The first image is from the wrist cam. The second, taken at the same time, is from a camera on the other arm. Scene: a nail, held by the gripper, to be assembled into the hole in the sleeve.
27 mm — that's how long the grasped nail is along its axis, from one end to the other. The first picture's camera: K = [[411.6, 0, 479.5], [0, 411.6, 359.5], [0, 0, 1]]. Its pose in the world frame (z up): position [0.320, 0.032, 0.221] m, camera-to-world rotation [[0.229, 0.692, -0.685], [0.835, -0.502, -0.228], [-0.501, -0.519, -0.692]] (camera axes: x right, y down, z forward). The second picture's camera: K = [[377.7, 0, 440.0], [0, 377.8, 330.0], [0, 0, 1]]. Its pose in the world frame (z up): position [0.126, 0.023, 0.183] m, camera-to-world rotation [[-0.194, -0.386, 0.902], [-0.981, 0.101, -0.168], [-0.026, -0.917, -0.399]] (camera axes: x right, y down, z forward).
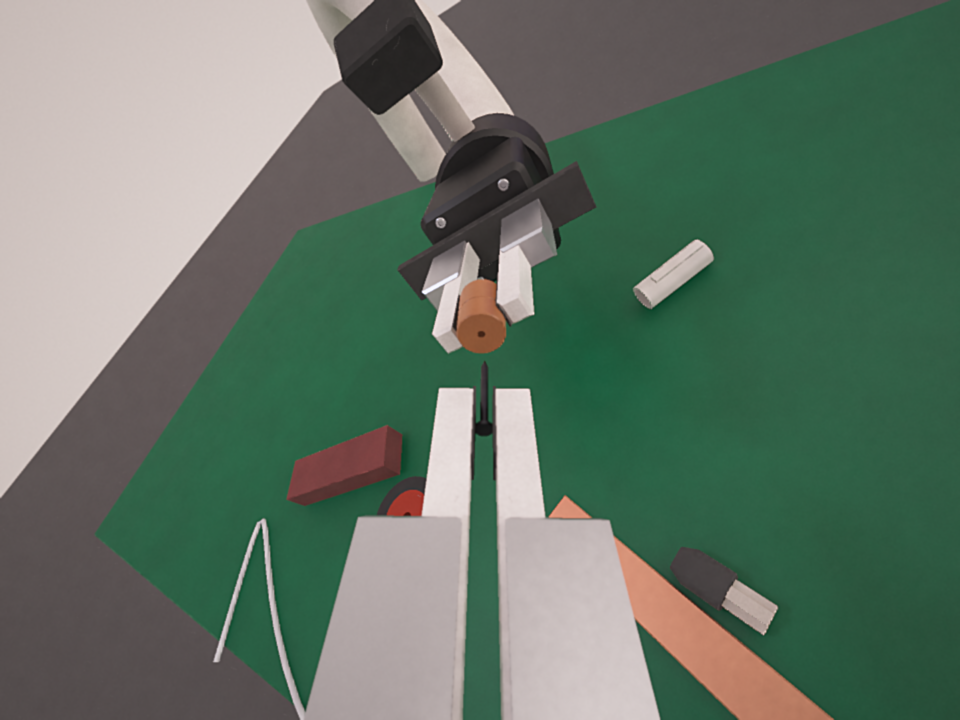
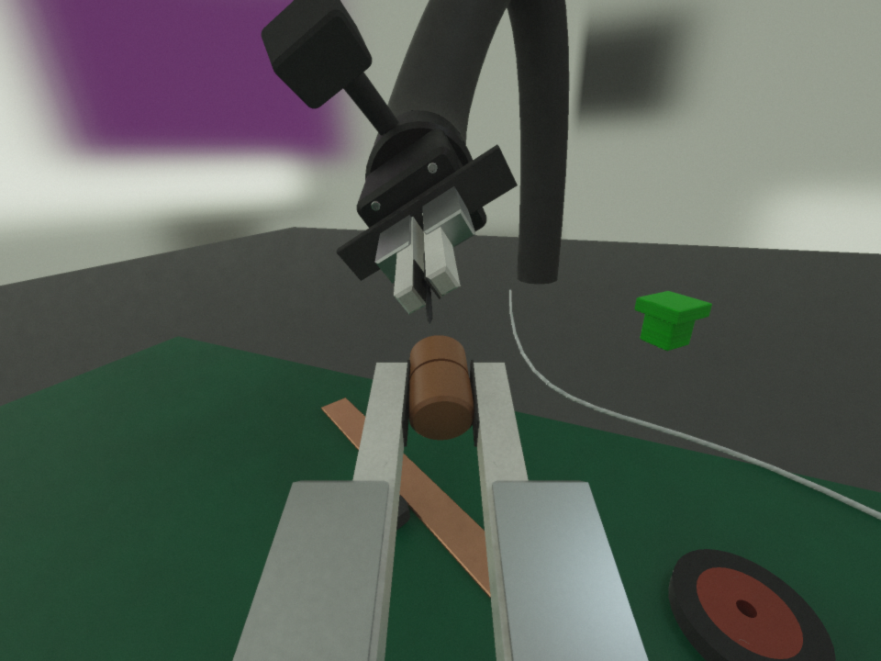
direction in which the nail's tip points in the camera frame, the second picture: [0.05, 0.60, -0.80]
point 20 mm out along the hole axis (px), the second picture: (434, 317)
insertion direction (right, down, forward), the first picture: [0.01, -0.61, 0.79]
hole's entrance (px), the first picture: (481, 334)
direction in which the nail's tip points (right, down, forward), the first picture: [0.02, -0.61, 0.79]
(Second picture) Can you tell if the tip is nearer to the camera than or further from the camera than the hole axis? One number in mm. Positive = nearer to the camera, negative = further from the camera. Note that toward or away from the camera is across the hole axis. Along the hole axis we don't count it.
0.6
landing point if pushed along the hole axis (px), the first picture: (484, 330)
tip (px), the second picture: (429, 323)
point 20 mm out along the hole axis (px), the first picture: (480, 373)
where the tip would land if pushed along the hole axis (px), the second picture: (431, 355)
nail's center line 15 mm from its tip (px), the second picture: (428, 298)
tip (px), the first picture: (484, 360)
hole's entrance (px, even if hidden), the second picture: (437, 356)
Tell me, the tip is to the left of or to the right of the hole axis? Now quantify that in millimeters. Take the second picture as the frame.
1.7 mm left
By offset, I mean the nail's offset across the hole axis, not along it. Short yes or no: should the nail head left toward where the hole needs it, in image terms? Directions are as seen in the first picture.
Yes
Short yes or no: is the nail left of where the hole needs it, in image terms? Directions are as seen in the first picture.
No
